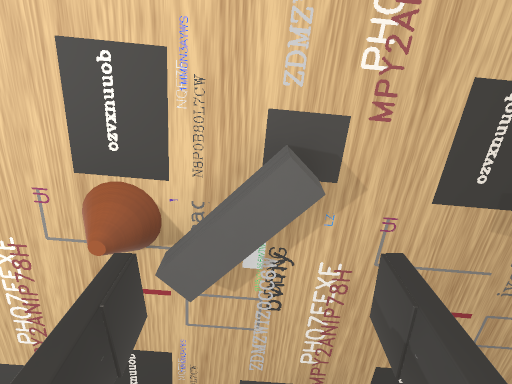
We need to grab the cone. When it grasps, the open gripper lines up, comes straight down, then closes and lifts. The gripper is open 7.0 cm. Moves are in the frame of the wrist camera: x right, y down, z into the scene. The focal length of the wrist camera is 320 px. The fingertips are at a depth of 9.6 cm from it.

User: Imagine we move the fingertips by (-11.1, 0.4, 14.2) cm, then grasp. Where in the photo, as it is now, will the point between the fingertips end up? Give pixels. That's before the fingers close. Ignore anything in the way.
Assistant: (108, 235)

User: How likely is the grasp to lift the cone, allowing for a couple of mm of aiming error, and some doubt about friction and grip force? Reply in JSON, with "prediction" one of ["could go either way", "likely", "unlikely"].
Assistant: {"prediction": "could go either way"}

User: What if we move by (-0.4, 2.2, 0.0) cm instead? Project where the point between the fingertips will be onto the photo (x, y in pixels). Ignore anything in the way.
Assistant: (245, 357)

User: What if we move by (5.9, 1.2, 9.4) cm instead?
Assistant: (356, 259)

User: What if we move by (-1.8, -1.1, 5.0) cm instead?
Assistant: (218, 230)

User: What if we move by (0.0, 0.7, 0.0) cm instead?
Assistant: (256, 308)
